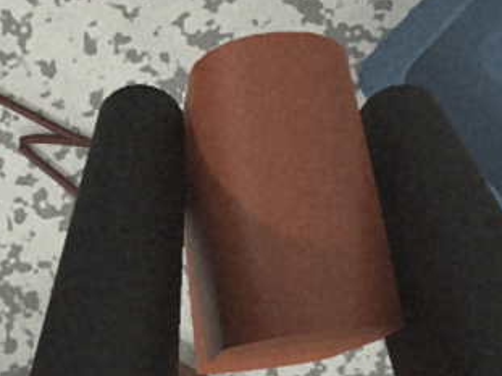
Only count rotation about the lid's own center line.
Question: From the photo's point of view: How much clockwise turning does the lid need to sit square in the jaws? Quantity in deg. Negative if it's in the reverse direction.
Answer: -6
